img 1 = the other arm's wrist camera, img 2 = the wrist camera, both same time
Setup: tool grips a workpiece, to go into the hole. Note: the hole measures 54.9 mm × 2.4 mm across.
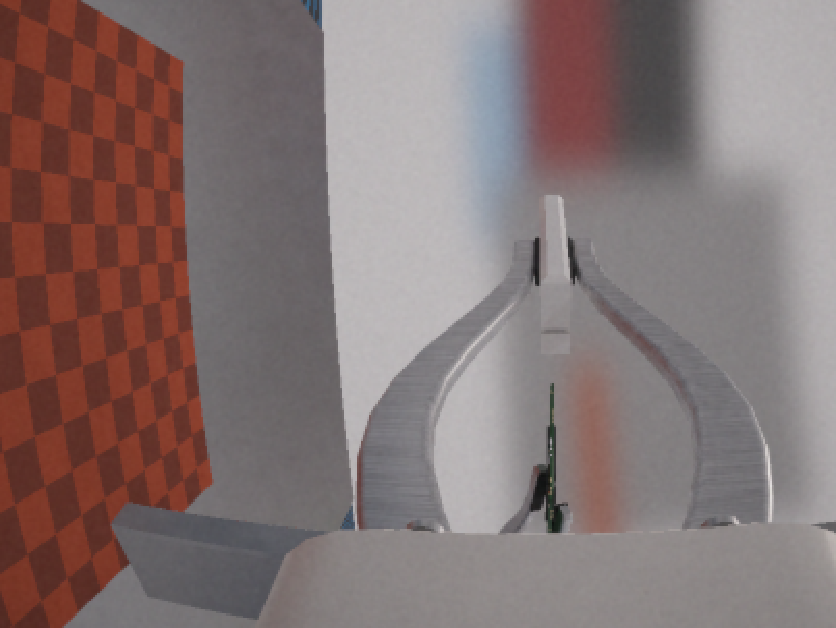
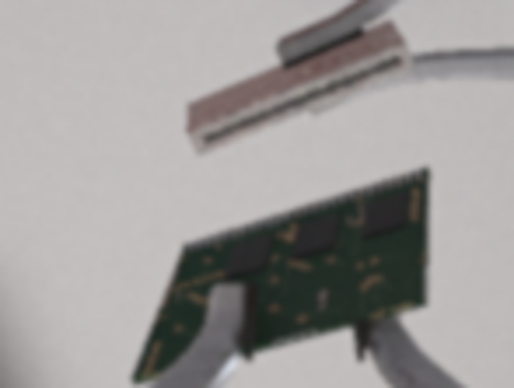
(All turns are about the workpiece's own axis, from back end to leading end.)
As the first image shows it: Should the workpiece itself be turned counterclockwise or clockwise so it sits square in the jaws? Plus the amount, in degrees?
counterclockwise, 23.4°
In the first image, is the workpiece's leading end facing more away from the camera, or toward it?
toward
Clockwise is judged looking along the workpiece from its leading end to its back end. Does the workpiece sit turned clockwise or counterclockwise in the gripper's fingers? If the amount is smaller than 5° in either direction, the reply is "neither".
clockwise
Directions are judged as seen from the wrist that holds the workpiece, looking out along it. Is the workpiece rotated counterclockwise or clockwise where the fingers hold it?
counterclockwise
